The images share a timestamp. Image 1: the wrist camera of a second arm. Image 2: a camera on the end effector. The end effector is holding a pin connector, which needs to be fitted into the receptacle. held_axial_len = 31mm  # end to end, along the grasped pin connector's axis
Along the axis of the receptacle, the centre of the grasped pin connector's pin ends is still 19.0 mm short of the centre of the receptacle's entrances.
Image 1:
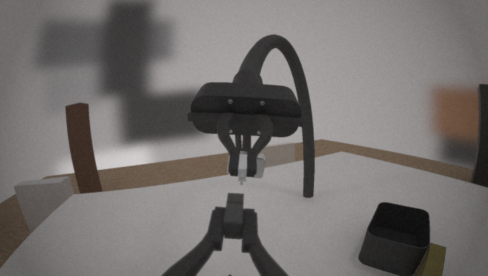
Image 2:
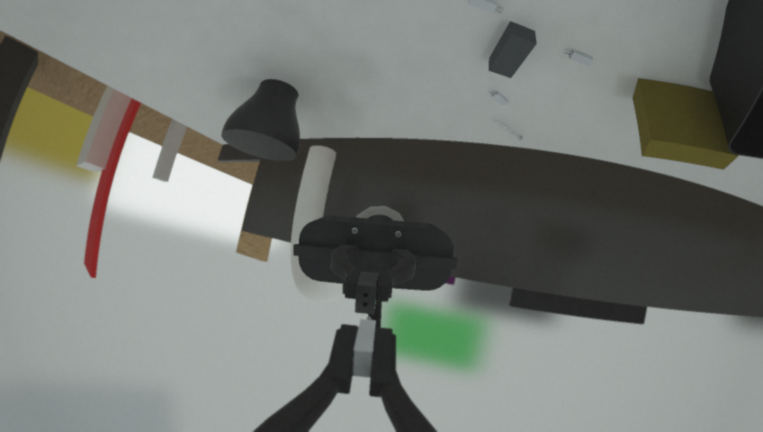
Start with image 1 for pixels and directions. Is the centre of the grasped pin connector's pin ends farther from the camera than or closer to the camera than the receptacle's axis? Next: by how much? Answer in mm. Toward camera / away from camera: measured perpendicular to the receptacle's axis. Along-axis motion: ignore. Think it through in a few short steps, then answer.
Image 1: leading end at [241, 181], receptacle at [235, 202]
Image 2: leading end at [368, 323], receptacle at [365, 300]
Let g be the gap along the axis, d the offset away from image 1's camera, and s the offset to the right in image 1
s ≈ 3.0 mm
In image 1 it looks 15.3 mm out along the axis: 0.67 g - 0.74 d + 0.01 s = 15.3
In image 2 it looks 9.8 mm out along the axis: 0.38 g - 0.91 d - 0.15 s = 9.8
Solving: g = 19.2 mm, d = -3.2 mm
Answer: 3.2 mm closer
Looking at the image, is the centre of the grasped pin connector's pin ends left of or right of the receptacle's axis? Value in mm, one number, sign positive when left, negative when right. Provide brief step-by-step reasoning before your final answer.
Leading end at [241, 181], receptacle at [235, 202]
Gap along the axis ≈ 19.0 mm
Pushed straight in, it lands at [240, 198]
Its miss has a component of 4.8 px right
Scale that way ≈ 1.61 px/mm
Offset = 4.8 / 1.61 = 3.0 mm
Answer: -3.0
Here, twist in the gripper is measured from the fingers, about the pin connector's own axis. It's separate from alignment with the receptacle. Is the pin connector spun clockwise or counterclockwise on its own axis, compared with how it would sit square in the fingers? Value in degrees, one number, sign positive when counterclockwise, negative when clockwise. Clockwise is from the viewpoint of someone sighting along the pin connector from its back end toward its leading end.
0
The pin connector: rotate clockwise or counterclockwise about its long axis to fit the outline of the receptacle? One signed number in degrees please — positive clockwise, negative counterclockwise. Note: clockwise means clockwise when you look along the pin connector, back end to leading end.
0
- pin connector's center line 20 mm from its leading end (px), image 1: [242, 166]
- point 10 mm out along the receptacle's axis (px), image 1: [236, 192]
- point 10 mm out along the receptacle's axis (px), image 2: [363, 308]
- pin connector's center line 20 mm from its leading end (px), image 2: [364, 347]
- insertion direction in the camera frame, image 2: [0.02, -0.13, 0.99]
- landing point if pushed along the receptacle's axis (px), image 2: [371, 306]
